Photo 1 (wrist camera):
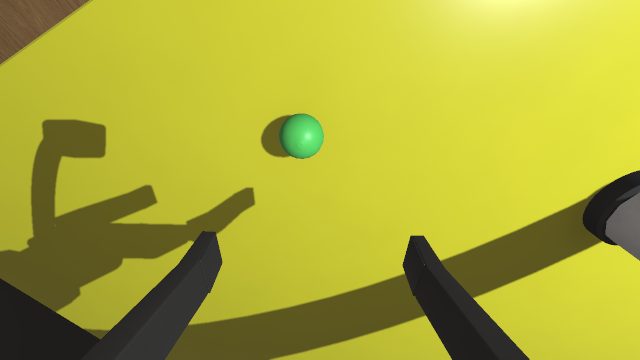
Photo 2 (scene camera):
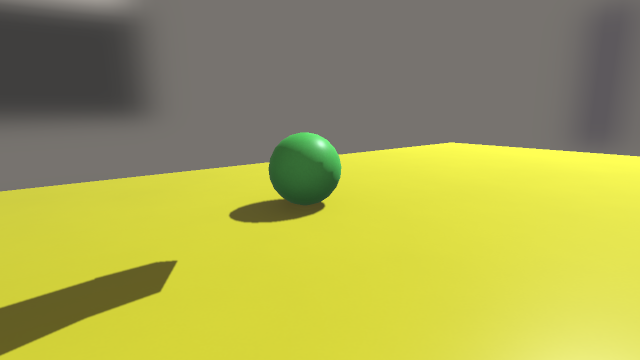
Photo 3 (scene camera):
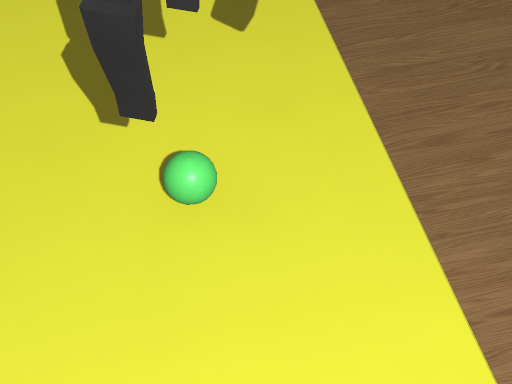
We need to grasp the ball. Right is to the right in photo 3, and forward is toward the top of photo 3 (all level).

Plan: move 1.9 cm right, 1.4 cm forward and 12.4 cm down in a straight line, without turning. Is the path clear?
Yes.
